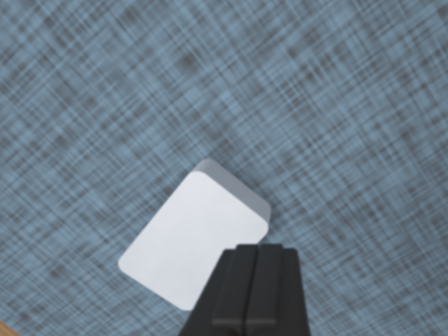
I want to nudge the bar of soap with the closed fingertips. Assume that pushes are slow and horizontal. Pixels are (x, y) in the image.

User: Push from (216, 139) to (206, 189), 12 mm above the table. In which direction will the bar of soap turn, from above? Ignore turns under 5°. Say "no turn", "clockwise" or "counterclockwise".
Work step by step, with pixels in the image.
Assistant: In the image, it goes mostly down.
The center of mass is at (197, 236).
The push's line passes through the center of mass.
Pushing down, through the center of mass, slides it with almost no turn.
Answer: no turn
